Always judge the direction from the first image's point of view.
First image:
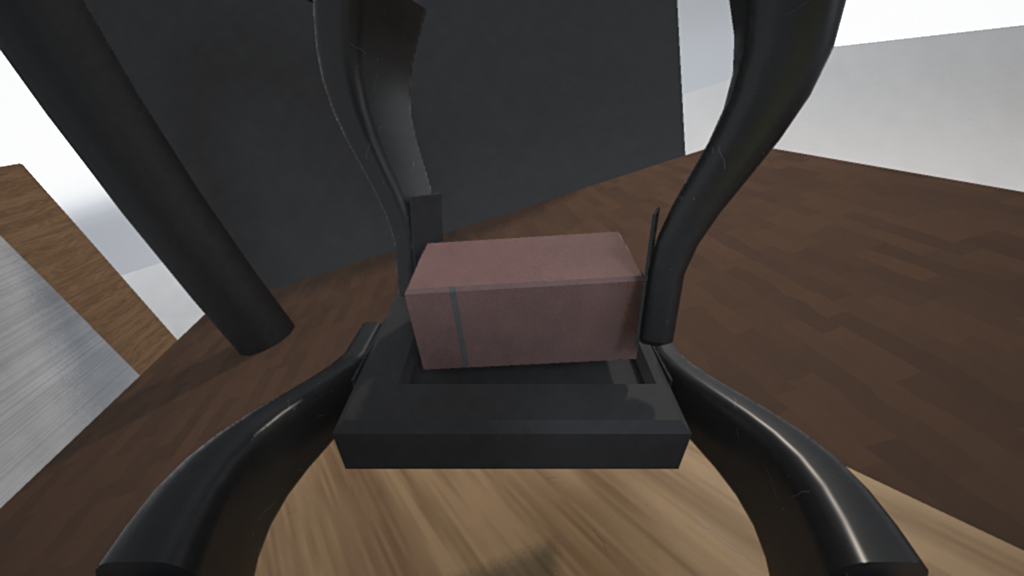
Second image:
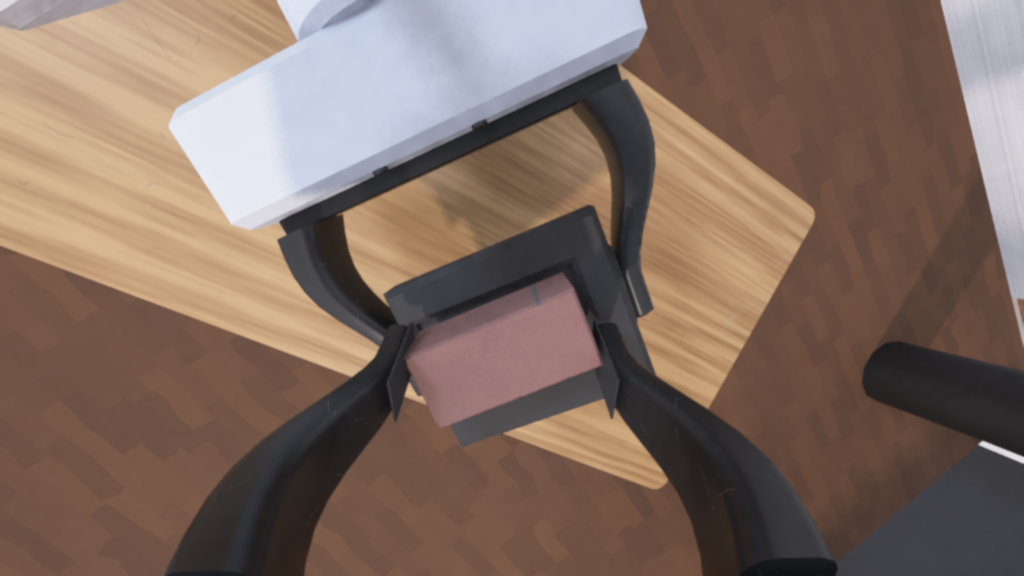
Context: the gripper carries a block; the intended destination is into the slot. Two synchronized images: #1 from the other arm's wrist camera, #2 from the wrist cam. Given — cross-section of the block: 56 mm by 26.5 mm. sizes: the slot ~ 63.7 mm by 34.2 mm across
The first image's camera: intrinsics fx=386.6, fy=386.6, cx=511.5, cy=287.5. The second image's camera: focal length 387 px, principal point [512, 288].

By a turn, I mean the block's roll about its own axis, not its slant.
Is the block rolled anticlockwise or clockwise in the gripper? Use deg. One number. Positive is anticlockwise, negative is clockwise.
23
